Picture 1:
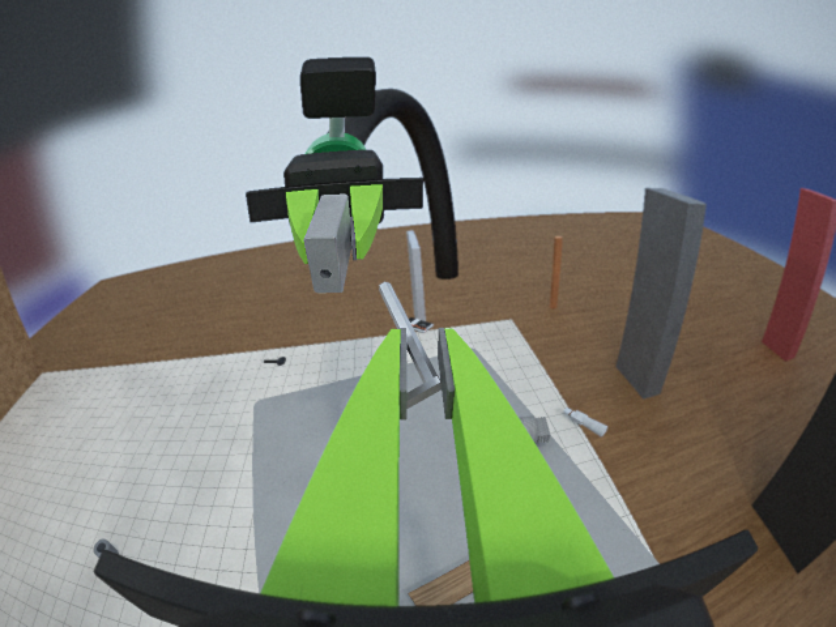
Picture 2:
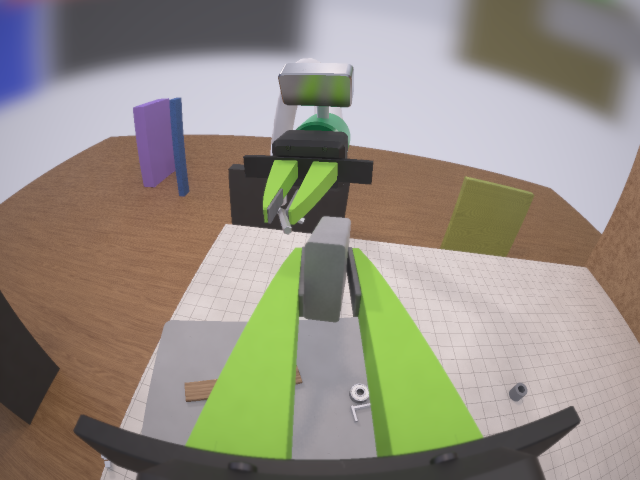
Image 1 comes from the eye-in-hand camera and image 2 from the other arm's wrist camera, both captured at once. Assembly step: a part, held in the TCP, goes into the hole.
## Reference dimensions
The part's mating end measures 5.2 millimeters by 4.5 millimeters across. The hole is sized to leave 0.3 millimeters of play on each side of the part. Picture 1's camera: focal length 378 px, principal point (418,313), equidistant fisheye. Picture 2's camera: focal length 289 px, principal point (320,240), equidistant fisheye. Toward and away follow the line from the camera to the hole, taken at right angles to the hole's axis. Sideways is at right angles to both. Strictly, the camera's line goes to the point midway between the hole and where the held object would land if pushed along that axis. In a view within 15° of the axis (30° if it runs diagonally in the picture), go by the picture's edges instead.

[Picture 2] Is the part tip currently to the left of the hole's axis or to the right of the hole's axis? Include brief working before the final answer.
Tip at (287,230), hole at (333,255)
Gap along the axis ≈ 16.0 mm
Pushed straight in, it lands at (279,239)
Its miss has a component of 55.2 px left
Scale that way ≈ 2.03 px/mm
Offset = 55.2 / 2.03 = 27.2 mm
So: Left

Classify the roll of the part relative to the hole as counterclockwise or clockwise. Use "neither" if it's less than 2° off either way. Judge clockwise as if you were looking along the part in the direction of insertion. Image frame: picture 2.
Counterclockwise

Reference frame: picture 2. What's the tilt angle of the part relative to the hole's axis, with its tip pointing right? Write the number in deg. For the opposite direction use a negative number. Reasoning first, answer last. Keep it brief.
Tip at (287,230)
50 mm back along its center line: (281,211)
If it were straight, that would be at (305,211)
The difference has a component of 20.9 px left
At about 1.39 px/mm, that's 20.9 / 1.39 = 15.0 mm
Its back end leans asin(15.0 / 50) = 17° that way, so its tip points right
So: +17
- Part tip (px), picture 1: (384,286)
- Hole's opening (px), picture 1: (325,274)
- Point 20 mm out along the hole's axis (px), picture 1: (317,304)
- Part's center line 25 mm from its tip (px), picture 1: (405,330)
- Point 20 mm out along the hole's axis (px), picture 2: (337,243)
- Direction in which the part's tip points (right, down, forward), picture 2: [0.20, 0.30, -0.93]
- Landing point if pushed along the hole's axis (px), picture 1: (386,262)

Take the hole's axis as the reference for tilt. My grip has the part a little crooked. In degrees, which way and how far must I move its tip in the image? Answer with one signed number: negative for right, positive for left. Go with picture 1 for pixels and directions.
-20°

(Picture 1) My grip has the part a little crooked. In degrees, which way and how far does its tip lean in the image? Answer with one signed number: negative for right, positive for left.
20°

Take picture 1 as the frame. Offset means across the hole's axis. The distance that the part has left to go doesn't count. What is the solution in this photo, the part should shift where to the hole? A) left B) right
A
